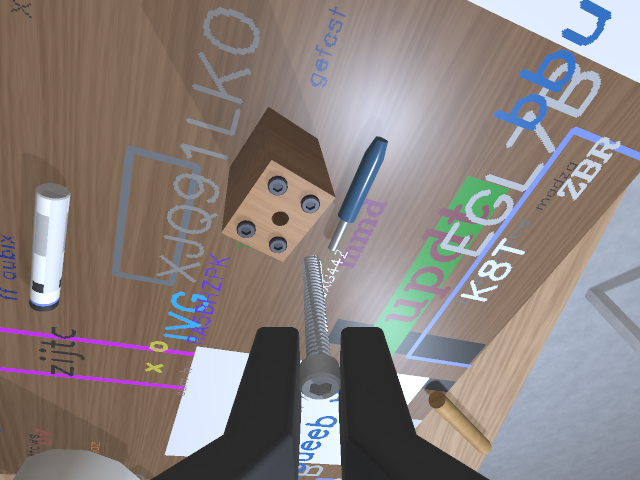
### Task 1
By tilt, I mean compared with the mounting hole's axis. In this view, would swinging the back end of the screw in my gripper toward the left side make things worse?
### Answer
Yes

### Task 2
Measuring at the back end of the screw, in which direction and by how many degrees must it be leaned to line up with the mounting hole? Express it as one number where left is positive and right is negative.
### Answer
-3.4°

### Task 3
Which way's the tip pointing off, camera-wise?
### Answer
Away from the camera.

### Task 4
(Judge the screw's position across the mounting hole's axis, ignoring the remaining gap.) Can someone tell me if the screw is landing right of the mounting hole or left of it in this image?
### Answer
It's landing right of it.
